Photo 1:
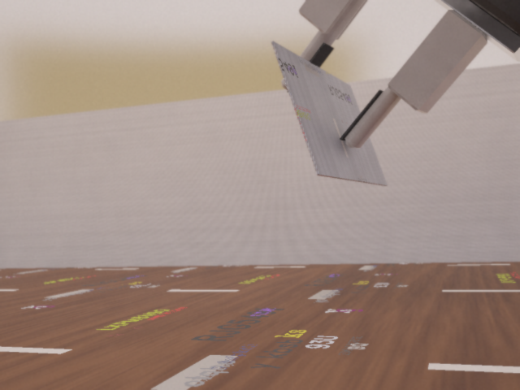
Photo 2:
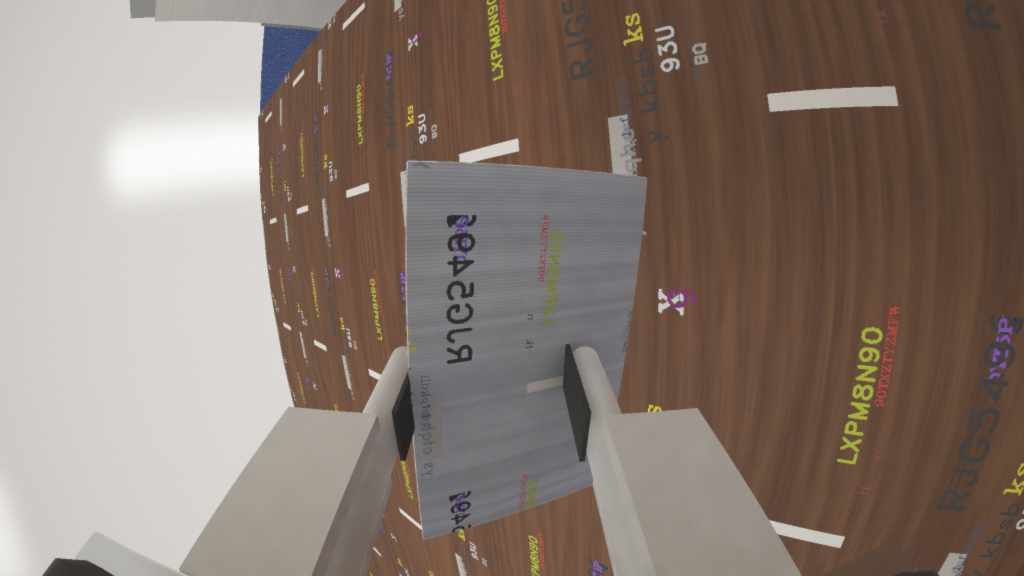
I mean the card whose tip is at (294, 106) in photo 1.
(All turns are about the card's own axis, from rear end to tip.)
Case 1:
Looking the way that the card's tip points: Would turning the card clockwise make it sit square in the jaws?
yes
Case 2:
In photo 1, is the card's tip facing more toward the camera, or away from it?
toward
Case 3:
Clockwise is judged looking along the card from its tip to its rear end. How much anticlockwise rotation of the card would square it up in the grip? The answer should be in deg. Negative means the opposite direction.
+27
